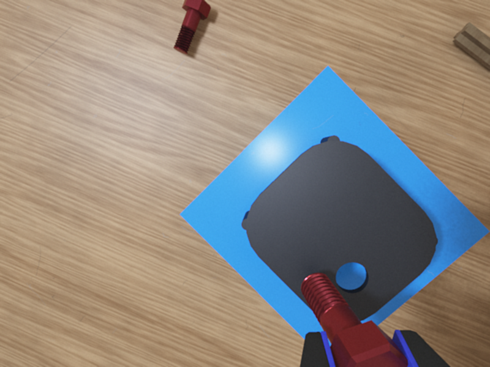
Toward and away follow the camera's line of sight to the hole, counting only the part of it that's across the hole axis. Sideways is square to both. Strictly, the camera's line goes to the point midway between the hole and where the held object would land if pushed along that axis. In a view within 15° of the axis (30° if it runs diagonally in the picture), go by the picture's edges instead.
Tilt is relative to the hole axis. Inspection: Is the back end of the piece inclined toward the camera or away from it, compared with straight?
The back end is inclined 19° away from the camera.
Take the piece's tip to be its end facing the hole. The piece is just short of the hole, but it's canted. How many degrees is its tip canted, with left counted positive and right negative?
+8°
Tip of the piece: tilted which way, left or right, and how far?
8° to the left
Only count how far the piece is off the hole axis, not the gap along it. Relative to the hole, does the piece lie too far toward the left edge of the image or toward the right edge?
It lies too far toward the left edge.
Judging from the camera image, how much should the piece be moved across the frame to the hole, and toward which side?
14.3 mm toward the right
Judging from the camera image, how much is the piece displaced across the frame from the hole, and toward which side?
14.3 mm toward the left
